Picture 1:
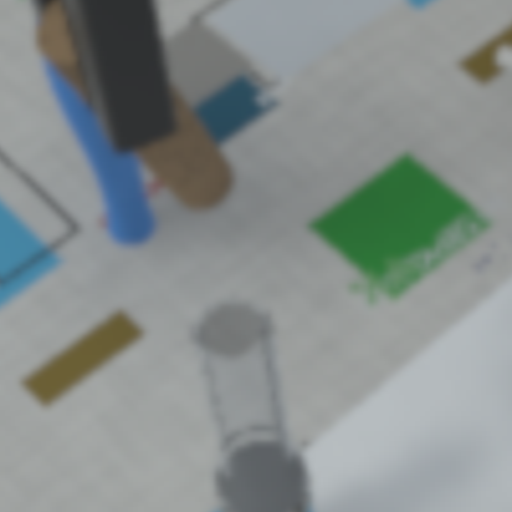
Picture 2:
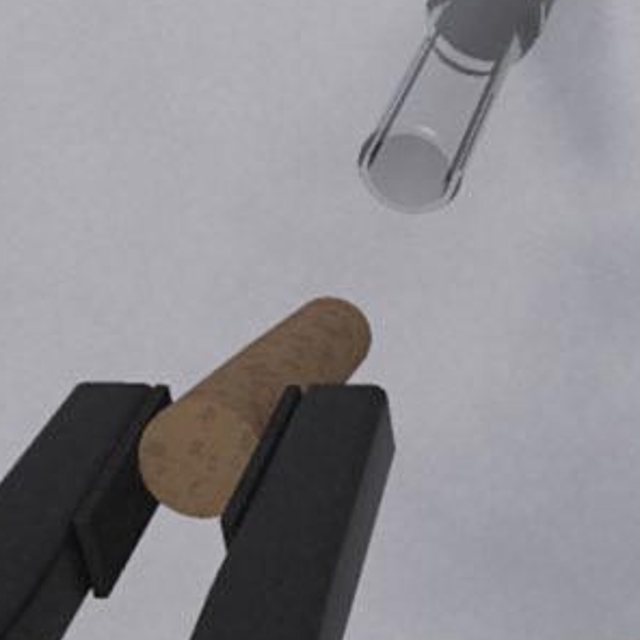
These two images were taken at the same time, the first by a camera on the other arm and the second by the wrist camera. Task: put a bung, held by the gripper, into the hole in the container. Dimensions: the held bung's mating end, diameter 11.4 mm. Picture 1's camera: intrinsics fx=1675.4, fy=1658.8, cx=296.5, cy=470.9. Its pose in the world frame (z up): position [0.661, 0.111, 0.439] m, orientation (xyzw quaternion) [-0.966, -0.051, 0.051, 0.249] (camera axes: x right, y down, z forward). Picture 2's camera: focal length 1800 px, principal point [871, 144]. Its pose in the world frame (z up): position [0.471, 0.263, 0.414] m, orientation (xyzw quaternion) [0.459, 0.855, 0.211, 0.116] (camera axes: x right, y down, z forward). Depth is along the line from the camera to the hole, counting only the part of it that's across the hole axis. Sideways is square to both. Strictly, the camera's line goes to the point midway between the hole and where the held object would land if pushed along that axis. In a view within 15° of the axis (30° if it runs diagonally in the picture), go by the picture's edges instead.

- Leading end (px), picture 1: [205, 183]
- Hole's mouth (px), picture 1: [232, 329]
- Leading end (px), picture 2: [330, 336]
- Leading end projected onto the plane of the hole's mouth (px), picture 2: [409, 171]
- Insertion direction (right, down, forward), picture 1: [0.07, 0.49, 0.87]
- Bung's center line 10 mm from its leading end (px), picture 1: [178, 151]
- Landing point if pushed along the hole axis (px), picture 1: [233, 329]
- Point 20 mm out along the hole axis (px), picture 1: [219, 264]
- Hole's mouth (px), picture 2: [409, 170]

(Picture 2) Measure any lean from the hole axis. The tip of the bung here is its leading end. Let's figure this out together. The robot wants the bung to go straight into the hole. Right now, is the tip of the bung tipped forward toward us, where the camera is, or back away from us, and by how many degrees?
Back away from us, 16 degrees.

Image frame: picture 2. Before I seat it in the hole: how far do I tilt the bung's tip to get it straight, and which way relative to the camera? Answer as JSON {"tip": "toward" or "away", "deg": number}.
{"tip": "toward", "deg": 16}
